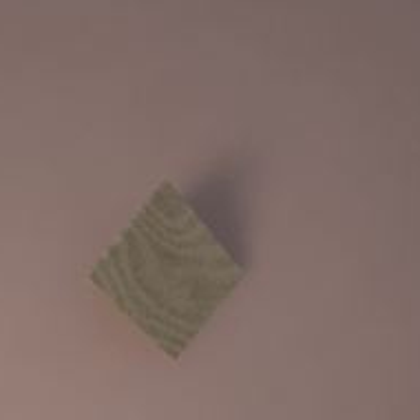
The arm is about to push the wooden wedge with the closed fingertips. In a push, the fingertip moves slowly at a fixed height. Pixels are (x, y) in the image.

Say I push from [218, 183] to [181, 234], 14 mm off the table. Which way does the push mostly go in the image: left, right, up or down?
down

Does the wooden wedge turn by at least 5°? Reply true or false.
false
